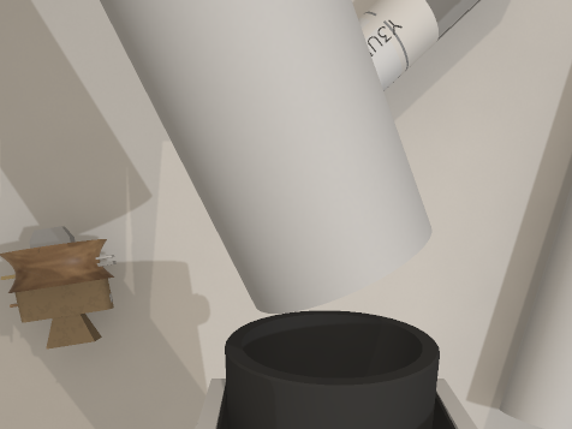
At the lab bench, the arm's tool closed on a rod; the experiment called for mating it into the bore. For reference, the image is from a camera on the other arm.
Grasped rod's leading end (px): (339, 264)
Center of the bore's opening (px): (331, 341)
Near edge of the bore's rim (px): (329, 378)
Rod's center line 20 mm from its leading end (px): (290, 149)
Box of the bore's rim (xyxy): [242, 314, 422, 378]
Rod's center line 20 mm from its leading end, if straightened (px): (344, 136)
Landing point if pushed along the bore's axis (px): (336, 350)
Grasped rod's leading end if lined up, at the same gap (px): (333, 258)
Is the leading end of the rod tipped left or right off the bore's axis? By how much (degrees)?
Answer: 24° right
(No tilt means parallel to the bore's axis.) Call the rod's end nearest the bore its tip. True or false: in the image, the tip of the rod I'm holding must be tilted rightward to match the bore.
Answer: False
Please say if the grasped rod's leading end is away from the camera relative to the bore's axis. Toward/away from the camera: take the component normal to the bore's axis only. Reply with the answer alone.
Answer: No
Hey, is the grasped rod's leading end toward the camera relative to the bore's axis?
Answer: Yes
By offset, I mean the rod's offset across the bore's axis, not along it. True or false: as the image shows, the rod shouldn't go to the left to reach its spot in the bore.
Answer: False
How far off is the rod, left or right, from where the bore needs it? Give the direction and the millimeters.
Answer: 1.0 mm right
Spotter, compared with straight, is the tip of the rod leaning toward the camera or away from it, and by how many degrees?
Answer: Away from the camera, 5°
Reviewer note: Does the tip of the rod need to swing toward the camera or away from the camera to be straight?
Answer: The tip needs to swing 5° toward the camera.
